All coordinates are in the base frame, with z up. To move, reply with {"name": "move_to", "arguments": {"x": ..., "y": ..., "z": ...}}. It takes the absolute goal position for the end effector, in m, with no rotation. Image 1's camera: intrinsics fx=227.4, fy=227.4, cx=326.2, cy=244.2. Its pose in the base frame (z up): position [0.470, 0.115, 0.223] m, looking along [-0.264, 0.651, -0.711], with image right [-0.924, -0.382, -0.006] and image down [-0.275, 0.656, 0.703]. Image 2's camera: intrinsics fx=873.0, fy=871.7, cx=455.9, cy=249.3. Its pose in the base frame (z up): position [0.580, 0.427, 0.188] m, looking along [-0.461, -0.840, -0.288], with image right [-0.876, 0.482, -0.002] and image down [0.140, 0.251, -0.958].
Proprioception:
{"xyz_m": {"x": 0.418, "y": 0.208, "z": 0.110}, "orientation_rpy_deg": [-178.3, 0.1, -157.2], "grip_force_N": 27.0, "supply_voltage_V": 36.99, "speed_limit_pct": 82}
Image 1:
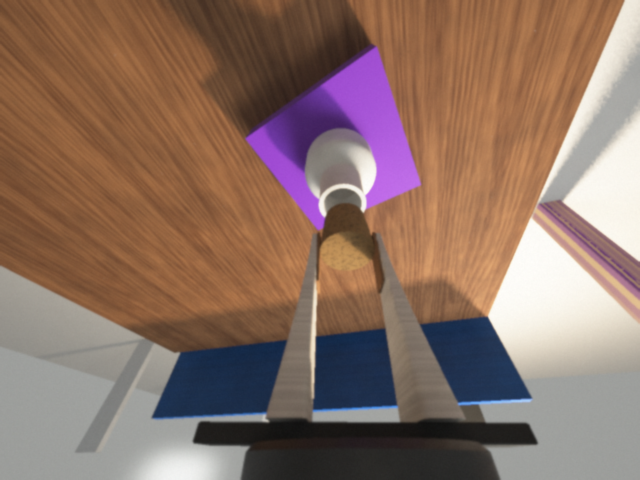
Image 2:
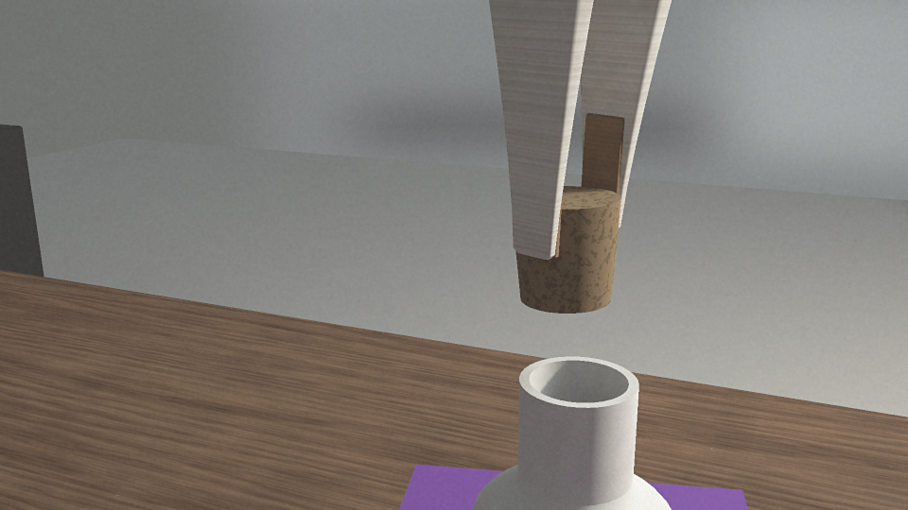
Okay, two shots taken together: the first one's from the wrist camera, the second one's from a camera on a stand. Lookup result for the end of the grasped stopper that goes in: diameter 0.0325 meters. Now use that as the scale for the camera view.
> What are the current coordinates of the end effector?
{"x": 0.418, "y": 0.208, "z": 0.110}
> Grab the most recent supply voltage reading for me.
36.99 V
